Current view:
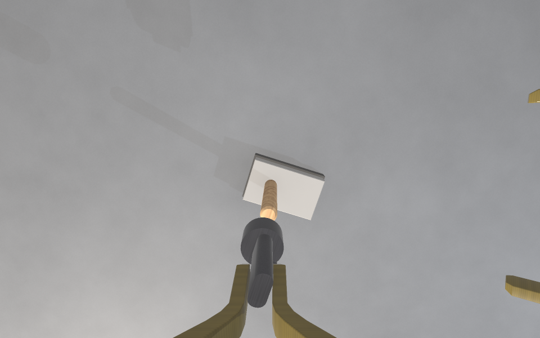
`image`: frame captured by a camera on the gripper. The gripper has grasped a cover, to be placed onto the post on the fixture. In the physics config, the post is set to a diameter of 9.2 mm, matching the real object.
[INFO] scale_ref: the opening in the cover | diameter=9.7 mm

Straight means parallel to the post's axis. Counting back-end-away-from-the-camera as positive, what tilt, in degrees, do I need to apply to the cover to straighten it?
-2 degrees
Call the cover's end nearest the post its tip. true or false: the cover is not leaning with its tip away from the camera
true
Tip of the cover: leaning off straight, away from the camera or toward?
Toward
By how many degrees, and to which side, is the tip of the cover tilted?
2° to the left
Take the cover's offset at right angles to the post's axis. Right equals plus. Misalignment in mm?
-2 mm
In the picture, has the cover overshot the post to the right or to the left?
It has overshot to the left.
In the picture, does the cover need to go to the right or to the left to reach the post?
It needs to go to the right.
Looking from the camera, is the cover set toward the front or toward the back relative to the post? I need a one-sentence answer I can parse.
It is set toward the front.
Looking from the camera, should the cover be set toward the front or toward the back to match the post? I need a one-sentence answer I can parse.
It should be set toward the back.
